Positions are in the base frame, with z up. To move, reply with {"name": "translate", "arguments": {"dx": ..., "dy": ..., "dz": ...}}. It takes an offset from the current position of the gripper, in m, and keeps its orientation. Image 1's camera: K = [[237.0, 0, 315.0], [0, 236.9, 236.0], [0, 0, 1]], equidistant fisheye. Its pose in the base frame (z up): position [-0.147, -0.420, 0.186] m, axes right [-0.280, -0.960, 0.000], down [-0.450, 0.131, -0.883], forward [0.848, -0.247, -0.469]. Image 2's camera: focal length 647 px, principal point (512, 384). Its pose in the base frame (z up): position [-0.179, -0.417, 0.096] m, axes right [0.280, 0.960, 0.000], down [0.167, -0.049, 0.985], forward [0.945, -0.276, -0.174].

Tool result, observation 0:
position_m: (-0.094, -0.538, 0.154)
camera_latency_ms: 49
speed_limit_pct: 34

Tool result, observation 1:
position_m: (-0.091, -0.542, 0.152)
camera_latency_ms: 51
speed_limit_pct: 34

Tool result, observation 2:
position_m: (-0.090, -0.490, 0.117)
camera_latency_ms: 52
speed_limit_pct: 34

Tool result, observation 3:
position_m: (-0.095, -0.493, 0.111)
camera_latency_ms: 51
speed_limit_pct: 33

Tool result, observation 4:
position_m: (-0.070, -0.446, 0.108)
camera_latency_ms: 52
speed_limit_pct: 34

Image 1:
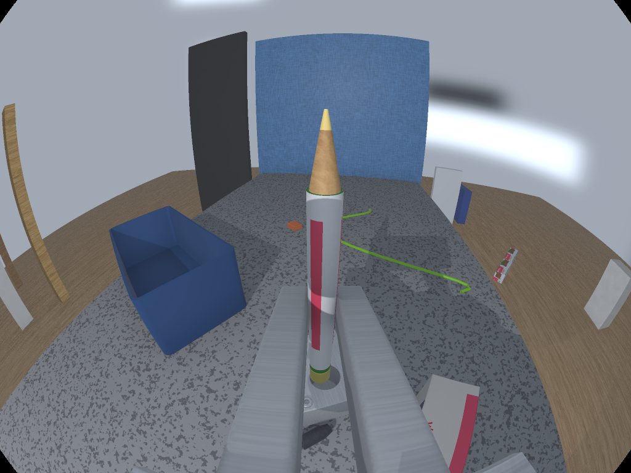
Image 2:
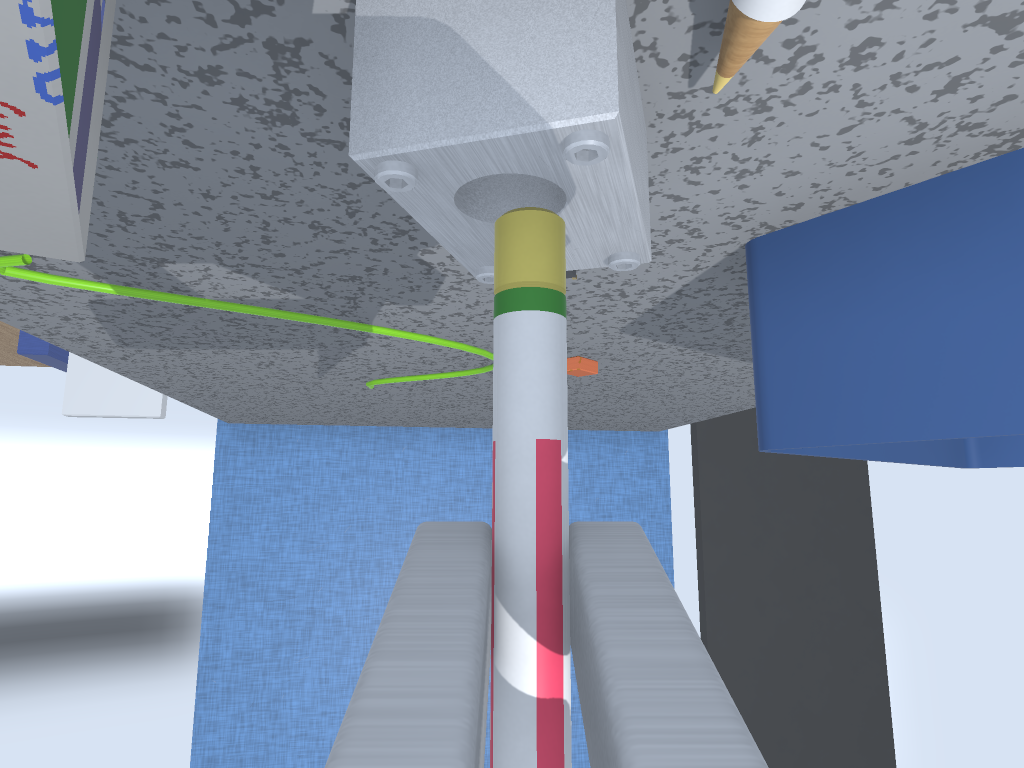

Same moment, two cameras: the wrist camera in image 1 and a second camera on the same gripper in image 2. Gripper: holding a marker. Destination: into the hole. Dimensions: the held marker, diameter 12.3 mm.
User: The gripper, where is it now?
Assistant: (-0.070, -0.446, 0.108)
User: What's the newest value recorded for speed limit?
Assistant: 34%
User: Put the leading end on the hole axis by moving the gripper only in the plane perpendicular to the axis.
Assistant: {"name": "translate", "arguments": {"dx": 0.000, "dy": -0.004, "dz": 0.000}}
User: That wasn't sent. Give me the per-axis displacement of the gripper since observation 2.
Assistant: (0.020, 0.044, -0.009)
